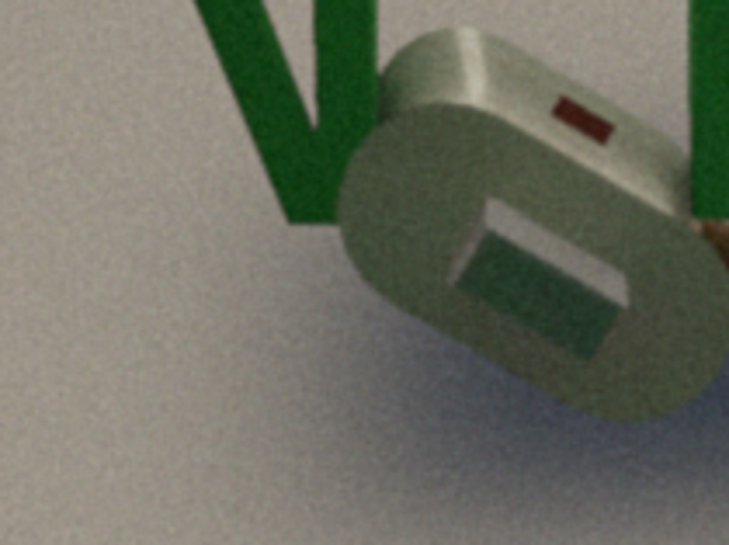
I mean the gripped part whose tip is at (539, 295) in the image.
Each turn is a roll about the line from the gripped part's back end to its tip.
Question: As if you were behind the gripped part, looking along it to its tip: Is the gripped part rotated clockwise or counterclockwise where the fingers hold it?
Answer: counterclockwise

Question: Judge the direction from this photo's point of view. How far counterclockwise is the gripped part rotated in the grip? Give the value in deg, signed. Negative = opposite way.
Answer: -31

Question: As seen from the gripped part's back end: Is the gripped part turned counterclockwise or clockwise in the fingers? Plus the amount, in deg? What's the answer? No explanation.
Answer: 31 degrees counterclockwise

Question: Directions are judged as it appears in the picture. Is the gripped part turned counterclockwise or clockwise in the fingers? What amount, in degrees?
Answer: 31 degrees clockwise
